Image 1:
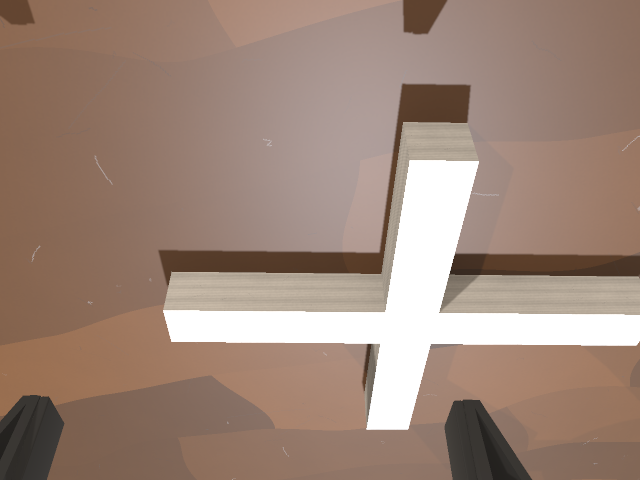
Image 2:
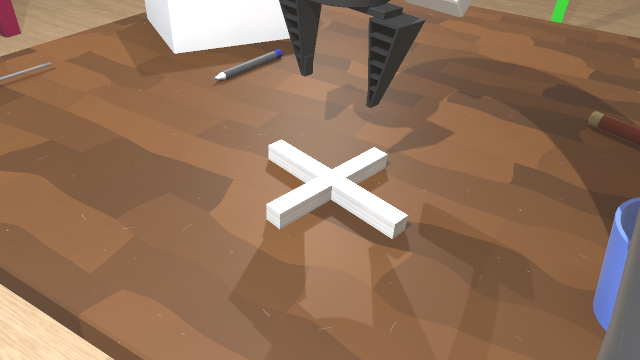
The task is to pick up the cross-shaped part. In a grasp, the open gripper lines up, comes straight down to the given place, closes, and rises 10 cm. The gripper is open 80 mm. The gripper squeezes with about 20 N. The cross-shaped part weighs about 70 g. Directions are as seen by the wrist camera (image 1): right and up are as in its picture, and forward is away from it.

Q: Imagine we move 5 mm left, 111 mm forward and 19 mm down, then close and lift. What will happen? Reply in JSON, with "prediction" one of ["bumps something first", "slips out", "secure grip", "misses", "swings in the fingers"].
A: {"prediction": "bumps something first"}

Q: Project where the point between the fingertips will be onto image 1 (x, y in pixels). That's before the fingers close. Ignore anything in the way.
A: (271, 378)
